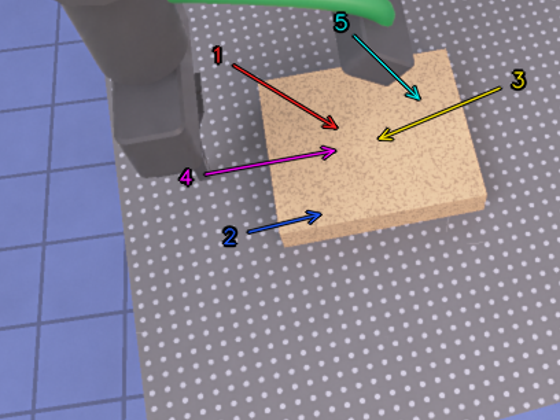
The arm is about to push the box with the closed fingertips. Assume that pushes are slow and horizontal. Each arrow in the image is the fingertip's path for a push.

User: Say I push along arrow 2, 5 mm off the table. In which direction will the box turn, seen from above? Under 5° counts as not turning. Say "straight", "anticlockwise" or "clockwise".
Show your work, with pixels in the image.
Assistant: The push goes from (248, 232) to (319, 214).
In the image, it goes mostly right.
The center of mass is at (368, 144).
The push's line passes below the center of mass.
Pushing right, below the center of mass, turns it counterclockwise.
Answer: anticlockwise
